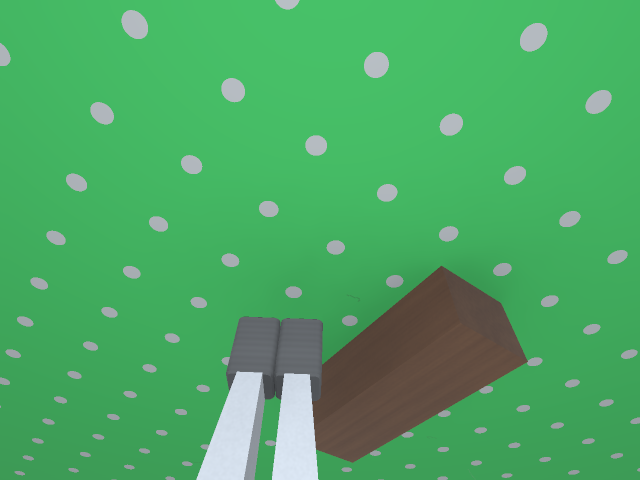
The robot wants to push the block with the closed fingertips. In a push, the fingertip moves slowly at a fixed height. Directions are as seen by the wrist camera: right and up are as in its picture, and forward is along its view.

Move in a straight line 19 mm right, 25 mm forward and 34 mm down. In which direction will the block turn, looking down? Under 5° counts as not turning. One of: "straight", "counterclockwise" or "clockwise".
counterclockwise
